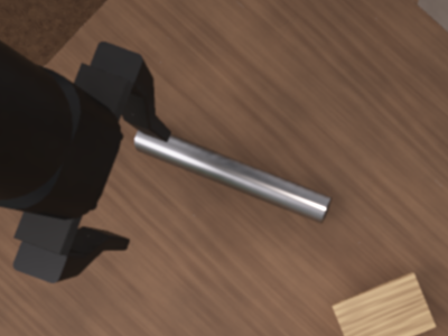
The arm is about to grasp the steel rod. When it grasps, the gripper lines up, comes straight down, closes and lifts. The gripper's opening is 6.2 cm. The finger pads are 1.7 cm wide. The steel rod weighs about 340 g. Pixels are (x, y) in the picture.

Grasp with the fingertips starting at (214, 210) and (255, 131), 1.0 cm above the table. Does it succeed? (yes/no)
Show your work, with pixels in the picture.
Way in: clear.
The fingers overlap it by 1.0 cm from their tips.
Width at the pads: 2.0 cm
Once gripped, the pads press on it about 5° from head-on.
Weight: about 340 g
Center of mass: (234, 174), 0.1 cm horizontally from the middle of where it's gripped
The pads can hold that.
Answer: yes
